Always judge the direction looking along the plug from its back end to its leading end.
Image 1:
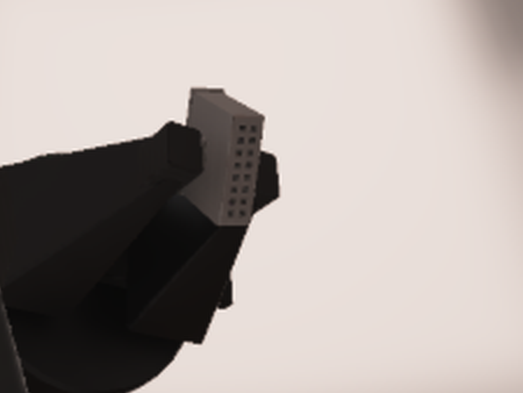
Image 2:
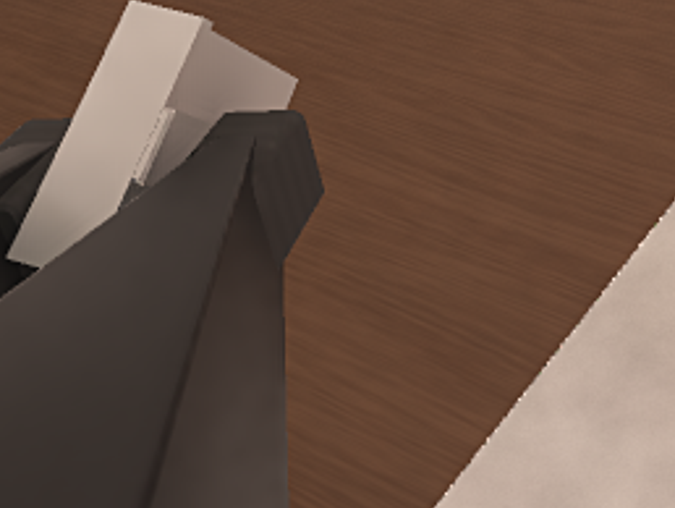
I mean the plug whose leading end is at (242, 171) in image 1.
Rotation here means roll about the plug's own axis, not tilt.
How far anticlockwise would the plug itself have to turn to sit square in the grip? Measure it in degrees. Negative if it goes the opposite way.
16
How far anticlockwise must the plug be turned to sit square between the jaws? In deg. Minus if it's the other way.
16
